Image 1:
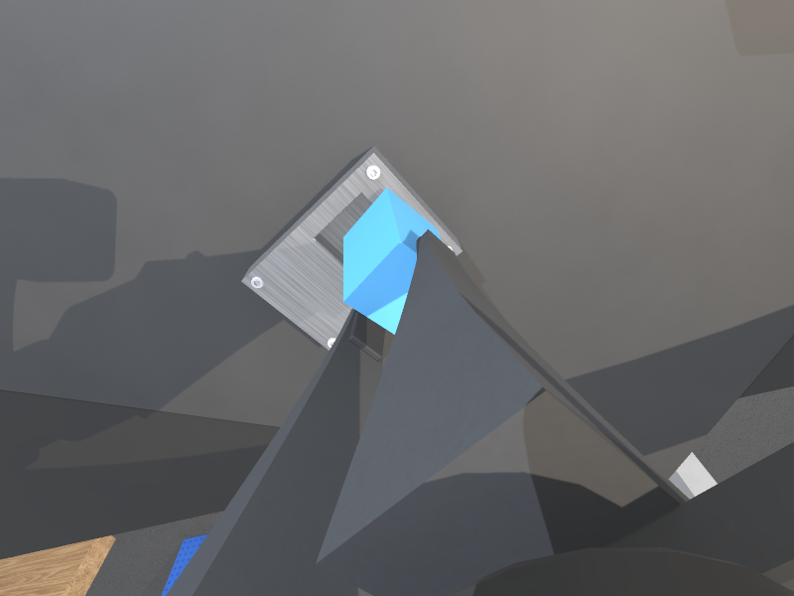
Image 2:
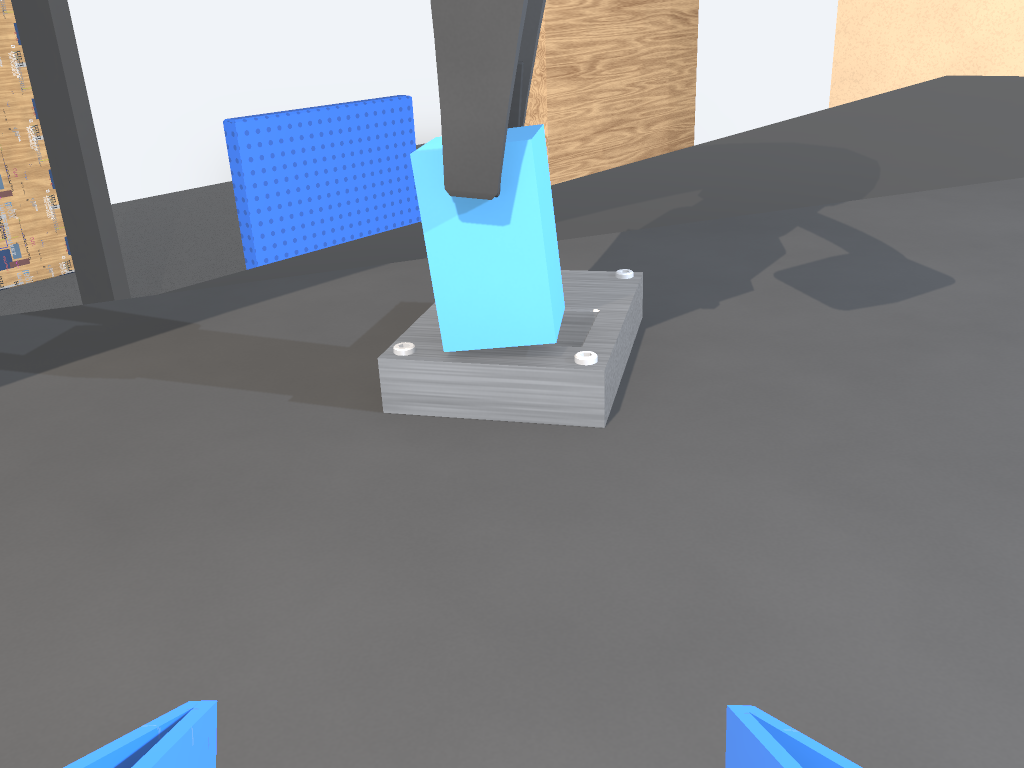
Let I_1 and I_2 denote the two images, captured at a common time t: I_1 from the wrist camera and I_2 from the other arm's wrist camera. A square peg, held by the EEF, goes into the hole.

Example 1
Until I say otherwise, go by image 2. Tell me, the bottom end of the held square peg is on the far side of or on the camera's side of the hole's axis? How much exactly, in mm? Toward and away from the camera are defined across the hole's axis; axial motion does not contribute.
11 mm to the camera's side
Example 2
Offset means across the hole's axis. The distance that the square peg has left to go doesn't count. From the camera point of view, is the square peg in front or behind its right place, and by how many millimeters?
In front, 11 mm
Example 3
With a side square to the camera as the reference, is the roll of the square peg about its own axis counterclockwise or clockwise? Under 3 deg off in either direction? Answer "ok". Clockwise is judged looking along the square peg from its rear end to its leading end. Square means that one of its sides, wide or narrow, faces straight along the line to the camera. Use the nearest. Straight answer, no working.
Clockwise
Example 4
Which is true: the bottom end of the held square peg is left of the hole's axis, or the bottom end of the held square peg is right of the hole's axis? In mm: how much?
8 mm left
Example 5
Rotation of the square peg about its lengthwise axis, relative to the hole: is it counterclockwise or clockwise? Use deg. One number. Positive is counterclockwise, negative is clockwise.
6
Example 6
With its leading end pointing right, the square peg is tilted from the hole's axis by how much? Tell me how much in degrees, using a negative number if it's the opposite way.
5
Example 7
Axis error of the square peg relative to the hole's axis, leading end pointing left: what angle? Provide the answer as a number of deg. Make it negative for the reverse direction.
-5
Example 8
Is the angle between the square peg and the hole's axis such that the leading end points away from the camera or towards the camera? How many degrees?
1 deg towards
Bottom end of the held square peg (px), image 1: (390, 232)
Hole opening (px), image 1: (361, 240)
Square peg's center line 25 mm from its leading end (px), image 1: (396, 259)
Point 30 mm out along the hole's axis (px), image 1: (358, 269)
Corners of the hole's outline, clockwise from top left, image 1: (314, 238), (361, 193), (407, 241), (360, 281)
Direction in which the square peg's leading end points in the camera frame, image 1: [-0.10, -0.55, 0.83]
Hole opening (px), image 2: (536, 325)
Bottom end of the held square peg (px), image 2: (507, 328)
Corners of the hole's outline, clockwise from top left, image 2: (499, 306), (597, 310), (580, 346), (471, 341)
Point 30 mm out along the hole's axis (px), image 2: (533, 220)
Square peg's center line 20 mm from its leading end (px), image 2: (496, 256)
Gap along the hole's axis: 3 mm
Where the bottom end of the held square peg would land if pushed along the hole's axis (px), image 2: (507, 340)
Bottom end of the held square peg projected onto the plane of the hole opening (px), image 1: (390, 230)
